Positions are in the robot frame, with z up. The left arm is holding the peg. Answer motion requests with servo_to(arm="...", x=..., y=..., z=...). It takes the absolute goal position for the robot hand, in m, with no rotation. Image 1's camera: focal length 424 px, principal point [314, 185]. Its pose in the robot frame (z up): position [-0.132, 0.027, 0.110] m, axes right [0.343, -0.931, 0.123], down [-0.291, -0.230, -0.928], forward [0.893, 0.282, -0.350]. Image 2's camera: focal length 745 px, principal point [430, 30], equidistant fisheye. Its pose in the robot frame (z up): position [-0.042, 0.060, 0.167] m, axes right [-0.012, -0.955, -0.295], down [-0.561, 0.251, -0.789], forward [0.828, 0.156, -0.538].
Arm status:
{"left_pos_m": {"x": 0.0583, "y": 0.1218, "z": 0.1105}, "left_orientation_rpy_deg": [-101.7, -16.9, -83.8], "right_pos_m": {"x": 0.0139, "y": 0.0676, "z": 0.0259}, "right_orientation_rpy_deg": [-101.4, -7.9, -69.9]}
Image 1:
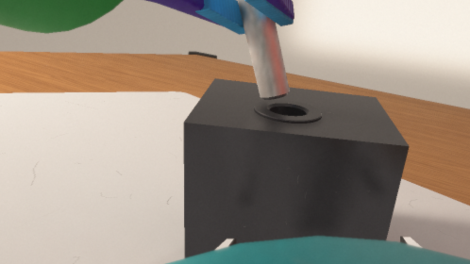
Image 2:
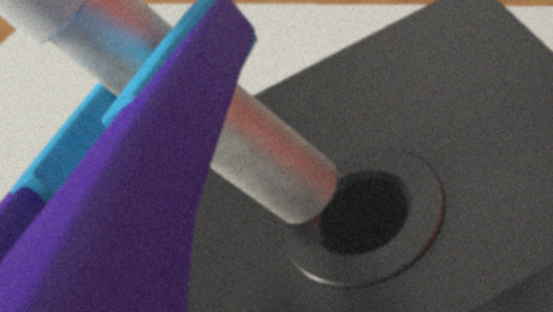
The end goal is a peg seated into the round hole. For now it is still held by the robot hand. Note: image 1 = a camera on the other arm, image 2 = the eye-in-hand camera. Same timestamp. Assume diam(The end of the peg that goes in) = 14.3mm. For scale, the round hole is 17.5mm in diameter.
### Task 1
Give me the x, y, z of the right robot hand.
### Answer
{"x": 0.0139, "y": 0.0676, "z": 0.0259}
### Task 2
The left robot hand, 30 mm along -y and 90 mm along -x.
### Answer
servo_to(arm="left", x=-0.0317, y=0.0918, z=0.1105)
